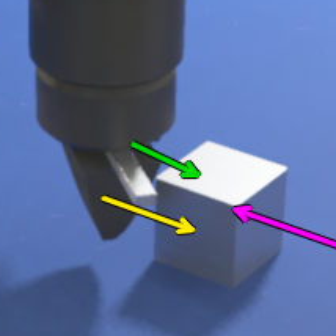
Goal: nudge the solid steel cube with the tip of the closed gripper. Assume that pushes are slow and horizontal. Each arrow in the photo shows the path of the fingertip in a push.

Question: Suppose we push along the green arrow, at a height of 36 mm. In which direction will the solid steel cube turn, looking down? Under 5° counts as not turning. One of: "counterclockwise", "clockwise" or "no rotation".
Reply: no rotation
